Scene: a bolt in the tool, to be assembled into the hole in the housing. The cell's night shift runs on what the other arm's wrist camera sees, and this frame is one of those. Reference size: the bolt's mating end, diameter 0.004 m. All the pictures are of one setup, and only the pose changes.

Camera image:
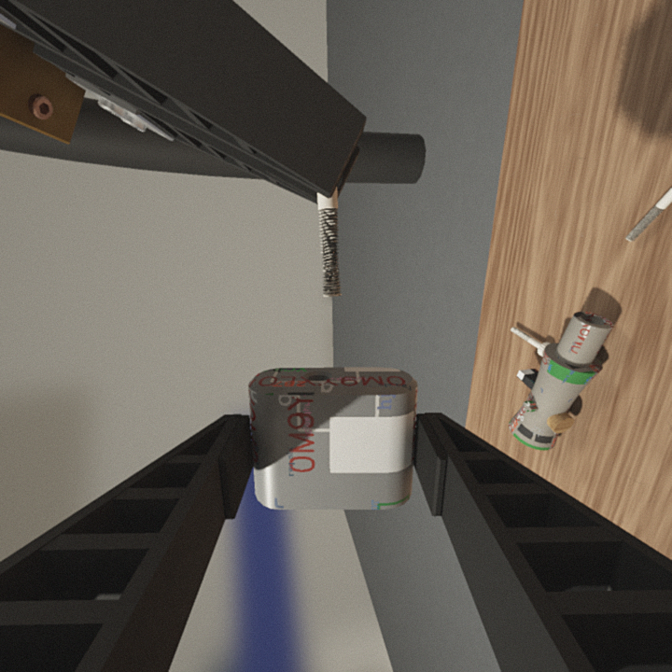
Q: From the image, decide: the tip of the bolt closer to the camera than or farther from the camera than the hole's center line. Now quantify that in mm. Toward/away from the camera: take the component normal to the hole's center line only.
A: 0.2 mm farther

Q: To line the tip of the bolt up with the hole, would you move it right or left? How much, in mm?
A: 3.3 mm left

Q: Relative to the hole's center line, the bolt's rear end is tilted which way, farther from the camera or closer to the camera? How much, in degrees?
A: 0 degrees
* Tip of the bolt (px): x=332, y=295
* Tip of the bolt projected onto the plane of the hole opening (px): x=332, y=375

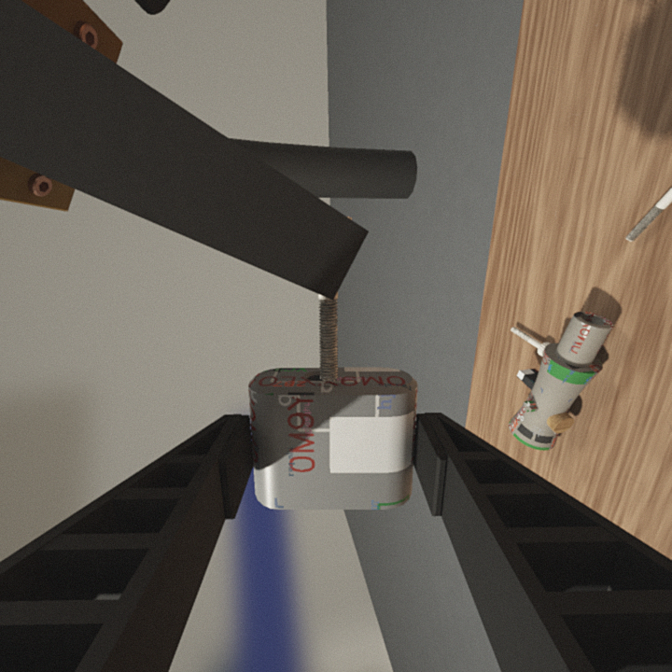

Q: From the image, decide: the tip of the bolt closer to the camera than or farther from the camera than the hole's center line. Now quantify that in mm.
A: 1.9 mm closer

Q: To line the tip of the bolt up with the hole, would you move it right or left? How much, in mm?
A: 2.4 mm left

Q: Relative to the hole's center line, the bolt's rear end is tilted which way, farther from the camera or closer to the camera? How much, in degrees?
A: 0 degrees
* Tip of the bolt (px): x=328, y=377
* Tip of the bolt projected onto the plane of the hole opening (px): x=328, y=378

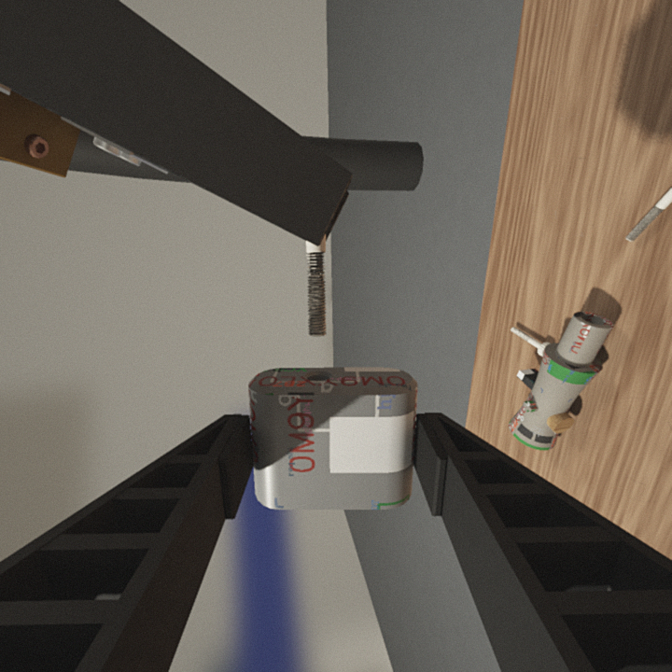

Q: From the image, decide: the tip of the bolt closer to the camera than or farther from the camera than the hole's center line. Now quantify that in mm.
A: 0.0 mm

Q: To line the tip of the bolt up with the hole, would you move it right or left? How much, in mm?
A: 0.0 mm

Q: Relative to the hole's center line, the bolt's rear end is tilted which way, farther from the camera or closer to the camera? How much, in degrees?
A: 0 degrees
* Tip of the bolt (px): x=317, y=334
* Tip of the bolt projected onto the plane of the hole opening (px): x=318, y=375
